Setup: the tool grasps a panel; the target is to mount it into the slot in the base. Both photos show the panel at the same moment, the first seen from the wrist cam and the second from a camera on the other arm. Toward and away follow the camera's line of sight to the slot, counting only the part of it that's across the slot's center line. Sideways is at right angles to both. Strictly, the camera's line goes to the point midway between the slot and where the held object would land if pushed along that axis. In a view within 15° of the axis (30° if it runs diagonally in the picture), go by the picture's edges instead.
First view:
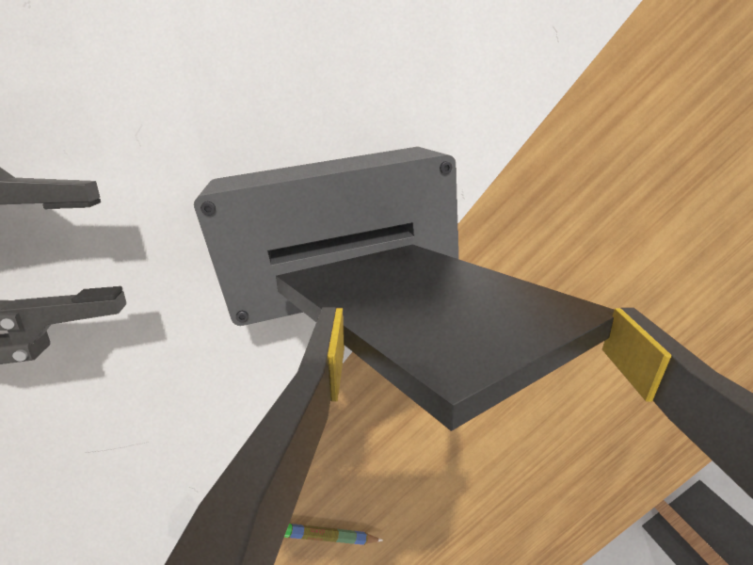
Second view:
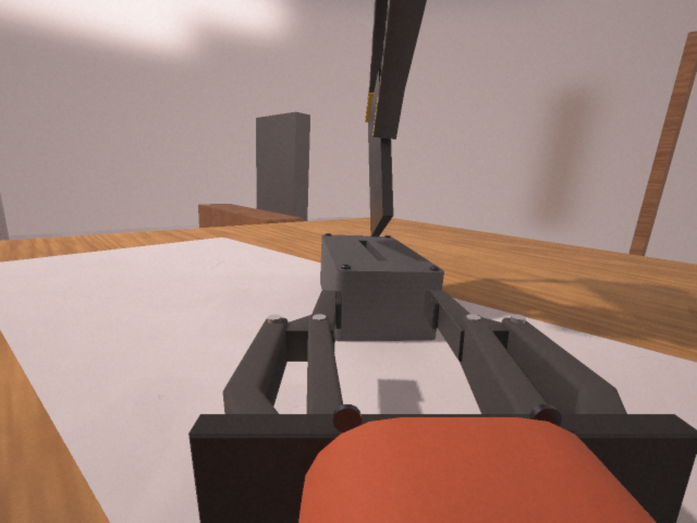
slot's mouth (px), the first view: [343, 243]
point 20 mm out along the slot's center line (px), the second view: [373, 222]
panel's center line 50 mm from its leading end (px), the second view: [378, 161]
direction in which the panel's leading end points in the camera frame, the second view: [0.02, 0.99, -0.11]
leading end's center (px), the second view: [380, 228]
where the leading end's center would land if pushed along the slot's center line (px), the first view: [345, 253]
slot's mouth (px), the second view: [371, 249]
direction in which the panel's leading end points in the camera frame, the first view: [-0.57, -0.28, 0.77]

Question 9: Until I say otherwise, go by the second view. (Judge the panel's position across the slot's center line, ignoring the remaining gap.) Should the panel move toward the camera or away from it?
toward

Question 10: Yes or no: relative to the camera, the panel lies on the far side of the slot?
Yes
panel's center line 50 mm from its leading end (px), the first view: [425, 301]
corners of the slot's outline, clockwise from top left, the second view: [358, 240], [366, 240], [389, 261], [378, 260]

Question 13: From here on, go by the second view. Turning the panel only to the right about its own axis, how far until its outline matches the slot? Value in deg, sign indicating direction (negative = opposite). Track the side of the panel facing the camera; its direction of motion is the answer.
7
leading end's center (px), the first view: [351, 265]
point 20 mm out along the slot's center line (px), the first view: [351, 257]

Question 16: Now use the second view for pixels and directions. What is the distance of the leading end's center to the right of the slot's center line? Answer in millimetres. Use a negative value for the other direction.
5.2
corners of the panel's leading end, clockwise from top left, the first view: [275, 275], [412, 244], [412, 257], [277, 291]

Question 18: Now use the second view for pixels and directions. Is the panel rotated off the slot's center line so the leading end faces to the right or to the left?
right

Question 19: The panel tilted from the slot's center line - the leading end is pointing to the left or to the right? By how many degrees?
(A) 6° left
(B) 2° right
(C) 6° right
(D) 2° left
C

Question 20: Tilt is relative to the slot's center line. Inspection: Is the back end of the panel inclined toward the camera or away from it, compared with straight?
The back end is inclined 20° away from the camera.

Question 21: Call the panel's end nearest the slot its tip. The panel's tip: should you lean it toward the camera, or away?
away
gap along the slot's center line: 15.7 mm
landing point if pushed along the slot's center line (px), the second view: [378, 249]
